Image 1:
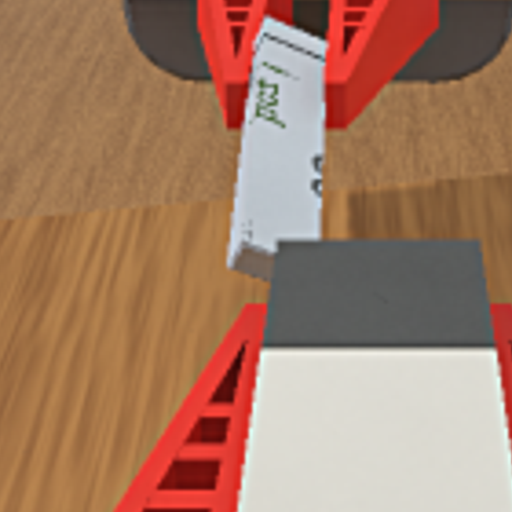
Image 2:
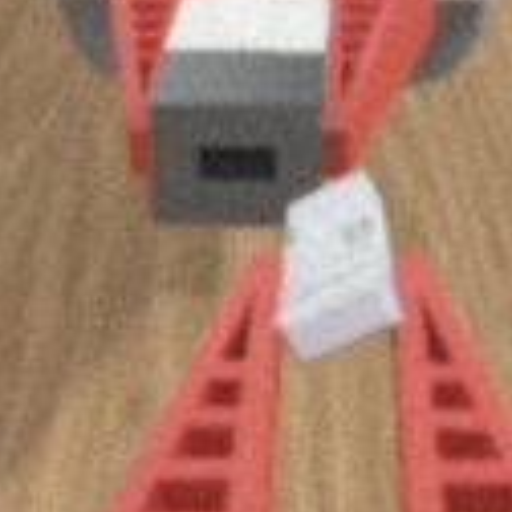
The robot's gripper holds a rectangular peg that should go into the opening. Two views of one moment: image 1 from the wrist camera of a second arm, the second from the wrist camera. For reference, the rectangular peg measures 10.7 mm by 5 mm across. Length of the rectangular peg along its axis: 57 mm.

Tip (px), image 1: (272, 270)
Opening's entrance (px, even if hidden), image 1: (378, 307)
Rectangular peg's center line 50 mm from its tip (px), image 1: (288, 65)
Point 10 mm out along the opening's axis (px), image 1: (378, 269)
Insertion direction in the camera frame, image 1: [0.00, 0.47, -0.88]
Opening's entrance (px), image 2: (236, 166)
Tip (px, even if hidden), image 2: (335, 203)
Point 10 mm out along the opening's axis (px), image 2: (231, 194)
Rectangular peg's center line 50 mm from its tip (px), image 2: (337, 303)
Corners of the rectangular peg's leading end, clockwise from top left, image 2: (295, 206), (361, 174), (374, 201), (308, 233)
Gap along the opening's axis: 11 mm
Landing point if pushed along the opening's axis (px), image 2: (335, 172)
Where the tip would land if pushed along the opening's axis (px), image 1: (266, 313)

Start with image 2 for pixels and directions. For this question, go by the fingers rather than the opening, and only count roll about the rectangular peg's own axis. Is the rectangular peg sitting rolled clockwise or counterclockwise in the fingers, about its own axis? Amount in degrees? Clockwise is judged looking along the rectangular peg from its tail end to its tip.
Counterclockwise, 26 degrees

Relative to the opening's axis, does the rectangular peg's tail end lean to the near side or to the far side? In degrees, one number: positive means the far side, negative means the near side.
-12

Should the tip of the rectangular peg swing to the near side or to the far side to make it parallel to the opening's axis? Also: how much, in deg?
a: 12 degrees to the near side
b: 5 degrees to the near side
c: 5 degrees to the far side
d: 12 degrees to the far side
a

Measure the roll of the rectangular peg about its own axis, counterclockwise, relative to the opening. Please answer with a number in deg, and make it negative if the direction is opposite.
+26
